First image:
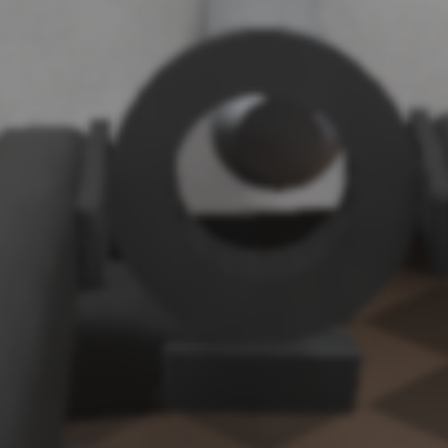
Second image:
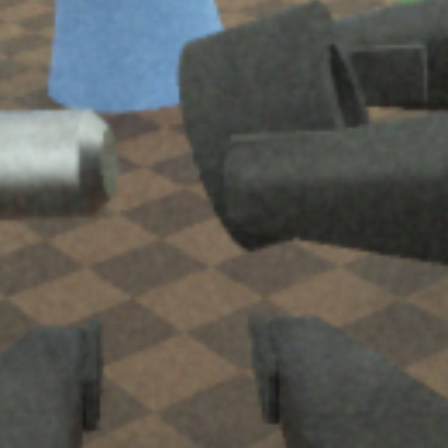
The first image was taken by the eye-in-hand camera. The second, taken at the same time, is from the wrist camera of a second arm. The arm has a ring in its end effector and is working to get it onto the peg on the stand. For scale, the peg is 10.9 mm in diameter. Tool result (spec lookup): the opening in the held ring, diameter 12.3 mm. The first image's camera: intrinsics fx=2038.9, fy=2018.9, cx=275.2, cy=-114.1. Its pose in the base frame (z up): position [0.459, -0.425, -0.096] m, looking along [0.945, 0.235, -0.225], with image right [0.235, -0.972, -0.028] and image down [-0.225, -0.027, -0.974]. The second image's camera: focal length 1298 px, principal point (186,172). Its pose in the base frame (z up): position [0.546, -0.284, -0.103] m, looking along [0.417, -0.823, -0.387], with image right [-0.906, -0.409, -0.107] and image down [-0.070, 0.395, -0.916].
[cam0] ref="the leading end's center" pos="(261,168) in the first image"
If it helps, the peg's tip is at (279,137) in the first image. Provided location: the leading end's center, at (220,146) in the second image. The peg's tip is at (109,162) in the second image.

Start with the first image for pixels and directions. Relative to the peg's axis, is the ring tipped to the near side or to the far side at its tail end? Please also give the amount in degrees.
near side, 15°

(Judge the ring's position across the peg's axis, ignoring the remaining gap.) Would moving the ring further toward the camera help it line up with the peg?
No

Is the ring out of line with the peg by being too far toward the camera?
Yes

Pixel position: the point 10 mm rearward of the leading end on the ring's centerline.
(262,182)

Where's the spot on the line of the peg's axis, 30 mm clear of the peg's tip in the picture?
(296,295)

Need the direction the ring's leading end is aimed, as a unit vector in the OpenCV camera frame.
[-0.02, 0.04, 1.00]

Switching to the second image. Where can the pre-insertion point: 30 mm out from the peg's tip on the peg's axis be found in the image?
(414,149)

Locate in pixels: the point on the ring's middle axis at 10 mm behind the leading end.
(318,116)

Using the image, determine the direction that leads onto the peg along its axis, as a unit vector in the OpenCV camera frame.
[-0.98, 0.04, 0.18]

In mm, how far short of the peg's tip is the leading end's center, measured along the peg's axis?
11.6 mm

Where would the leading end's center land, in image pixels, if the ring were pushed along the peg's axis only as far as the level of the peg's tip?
(104,151)

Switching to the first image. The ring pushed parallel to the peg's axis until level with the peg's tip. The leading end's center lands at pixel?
(257,116)

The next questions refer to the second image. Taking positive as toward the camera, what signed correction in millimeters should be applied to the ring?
-2.3 mm

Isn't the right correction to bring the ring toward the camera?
No
